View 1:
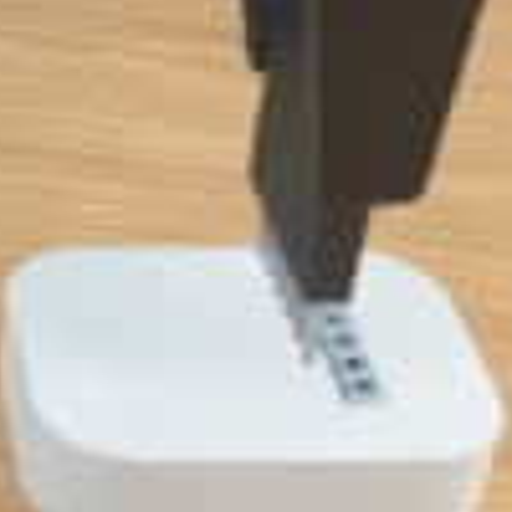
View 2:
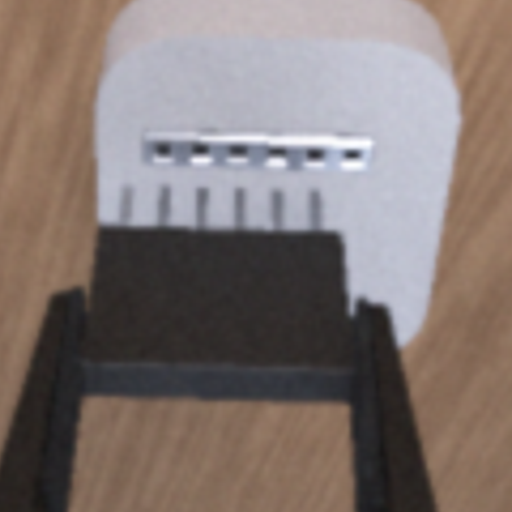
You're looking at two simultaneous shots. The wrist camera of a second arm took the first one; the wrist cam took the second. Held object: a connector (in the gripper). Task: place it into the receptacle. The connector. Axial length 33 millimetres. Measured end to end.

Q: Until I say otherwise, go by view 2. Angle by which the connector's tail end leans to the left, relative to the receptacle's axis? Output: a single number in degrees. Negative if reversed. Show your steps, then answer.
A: Leading end at [221, 191]
30 mm back along its center line: [217, 361]
If it were straight, that would be at [218, 357]
The difference has a component of 0.9 px to the left
At about 8.54 px/mm, that's 0.9 / 8.54 = 0.1 mm
Its tail end leans asin(0.1 / 30) = 0° that way
Final answer: 0

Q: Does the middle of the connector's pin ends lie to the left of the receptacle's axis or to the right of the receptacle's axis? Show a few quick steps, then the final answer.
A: Leading end at [221, 191], receptacle at [257, 155]
Gap along the axis ≈ 0.2 mm
Pushed straight in, it lands at [221, 190]
Its miss has a component of 36.6 px to the left
Scale that way ≈ 7.41 px/mm
Offset = 36.6 / 7.41 = 4.9 mm
Final answer: Left

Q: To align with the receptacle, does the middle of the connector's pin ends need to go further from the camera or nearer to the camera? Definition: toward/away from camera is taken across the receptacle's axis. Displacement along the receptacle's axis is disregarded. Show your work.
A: View 2: leading end at [221, 191], receptacle at [257, 155]
View 1: leading end at [283, 306], receptacle at [339, 328]
Let g be the gap along the axis, d the offset away from view 2's camera, and s the offset to the right in view 2
s ≈ -4.9 mm
In view 2 it looks 4.9 mm out along the axis: 0.62 g + 0.78 d + 0.02 s = 4.9
In view 1 it looks 1.2 mm out along the axis: 0.85 g - 0.21 d - 0.48 s = 1.2
Solving: g = 0.2 mm, d = 6.3 mm
Final answer: Nearer

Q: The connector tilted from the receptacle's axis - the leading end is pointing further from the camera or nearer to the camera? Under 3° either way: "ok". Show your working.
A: If it were straight, the connector would be seen about 40° from end-on
It's seen about 42° from end-on
Its tail end leans 42 - 40 = 2° further from the camera, so its leading end points nearer to the camera
Final answer: ok
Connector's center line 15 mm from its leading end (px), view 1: [303, 203]
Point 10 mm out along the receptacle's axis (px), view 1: [355, 260]
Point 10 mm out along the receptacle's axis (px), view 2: [258, 204]
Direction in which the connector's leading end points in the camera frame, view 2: [0.02, -0.60, 0.80]
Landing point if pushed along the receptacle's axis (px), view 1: [283, 308]

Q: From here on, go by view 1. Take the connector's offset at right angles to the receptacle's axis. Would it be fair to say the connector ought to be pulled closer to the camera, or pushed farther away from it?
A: pulled

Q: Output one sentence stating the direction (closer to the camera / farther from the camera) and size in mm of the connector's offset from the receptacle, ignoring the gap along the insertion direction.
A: The connector is 2.1 mm farther from the camera.
